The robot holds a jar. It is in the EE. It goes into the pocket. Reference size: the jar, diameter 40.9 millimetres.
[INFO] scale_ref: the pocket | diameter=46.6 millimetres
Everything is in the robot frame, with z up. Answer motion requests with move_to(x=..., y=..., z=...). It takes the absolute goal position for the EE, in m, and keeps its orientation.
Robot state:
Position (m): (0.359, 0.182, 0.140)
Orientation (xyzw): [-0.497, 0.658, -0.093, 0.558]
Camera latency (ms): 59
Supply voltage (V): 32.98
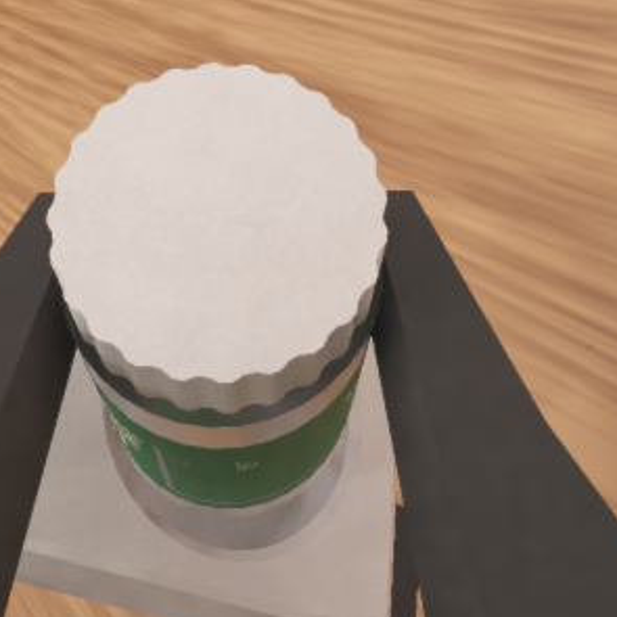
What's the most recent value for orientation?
[-0.497, 0.658, -0.093, 0.558]

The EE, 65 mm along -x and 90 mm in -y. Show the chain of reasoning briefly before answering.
Now at (0.359, 0.182, 0.140)
Move by (-0.065, -0.090, 0.000)
x: 0.359 - 0.065 = 0.294
y: 0.182 - 0.090 = 0.092
z: 0.140 + 0.000 = 0.140
Answer: move_to(x=0.294, y=0.092, z=0.140)
